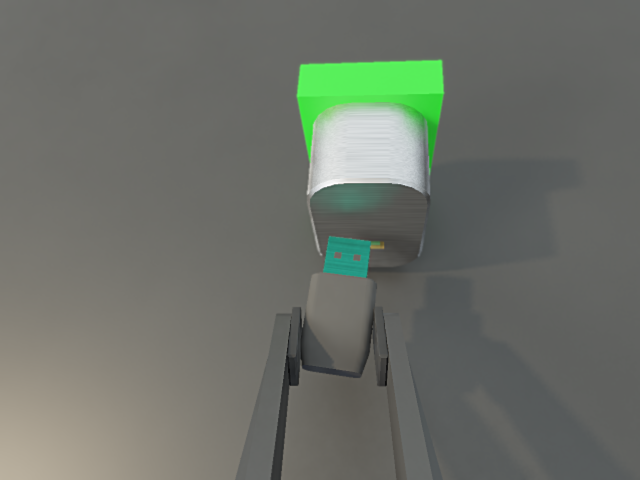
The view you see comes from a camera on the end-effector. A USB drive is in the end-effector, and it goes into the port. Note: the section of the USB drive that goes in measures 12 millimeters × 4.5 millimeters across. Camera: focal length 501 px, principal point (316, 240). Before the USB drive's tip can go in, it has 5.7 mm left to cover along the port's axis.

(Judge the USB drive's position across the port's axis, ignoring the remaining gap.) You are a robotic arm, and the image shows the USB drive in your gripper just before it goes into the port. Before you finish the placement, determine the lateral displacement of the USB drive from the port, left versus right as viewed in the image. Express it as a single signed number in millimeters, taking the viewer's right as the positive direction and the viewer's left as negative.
-4 mm

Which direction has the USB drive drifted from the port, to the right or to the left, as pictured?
It has drifted to the left.

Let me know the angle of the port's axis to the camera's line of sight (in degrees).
63 deg

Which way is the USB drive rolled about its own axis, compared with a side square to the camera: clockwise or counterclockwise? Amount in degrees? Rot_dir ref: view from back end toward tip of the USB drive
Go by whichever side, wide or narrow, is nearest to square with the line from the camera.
counterclockwise, 2 deg

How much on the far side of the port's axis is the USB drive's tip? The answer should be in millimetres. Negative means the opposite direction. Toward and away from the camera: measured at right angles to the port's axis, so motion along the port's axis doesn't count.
-13

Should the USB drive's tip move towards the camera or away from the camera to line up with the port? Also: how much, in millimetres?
away, 13 mm

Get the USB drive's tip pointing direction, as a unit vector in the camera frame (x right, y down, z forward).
[0.15, -0.89, 0.43]

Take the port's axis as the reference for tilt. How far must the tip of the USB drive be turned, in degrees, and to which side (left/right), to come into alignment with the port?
5 degrees, left

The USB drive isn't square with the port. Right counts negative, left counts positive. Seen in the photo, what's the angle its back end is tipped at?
5°

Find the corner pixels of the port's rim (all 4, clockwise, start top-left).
(344, 241), (384, 241), (384, 248), (344, 248)

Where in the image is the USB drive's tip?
(349, 241)

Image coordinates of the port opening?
(364, 244)

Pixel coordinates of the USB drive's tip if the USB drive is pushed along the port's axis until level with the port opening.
(350, 224)
